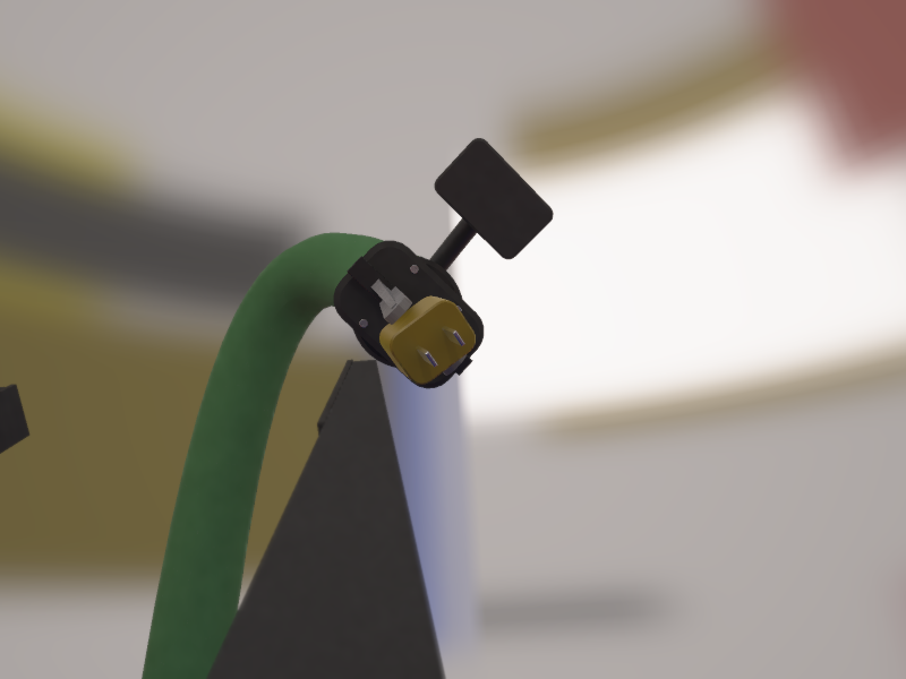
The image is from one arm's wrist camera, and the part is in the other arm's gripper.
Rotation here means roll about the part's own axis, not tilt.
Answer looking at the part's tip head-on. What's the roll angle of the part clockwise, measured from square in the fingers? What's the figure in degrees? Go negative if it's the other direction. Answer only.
11
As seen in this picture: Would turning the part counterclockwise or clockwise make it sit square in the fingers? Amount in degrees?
counterclockwise, 11°
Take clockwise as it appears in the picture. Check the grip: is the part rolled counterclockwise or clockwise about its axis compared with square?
clockwise
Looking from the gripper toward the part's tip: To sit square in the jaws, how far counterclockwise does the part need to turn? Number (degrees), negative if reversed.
-11
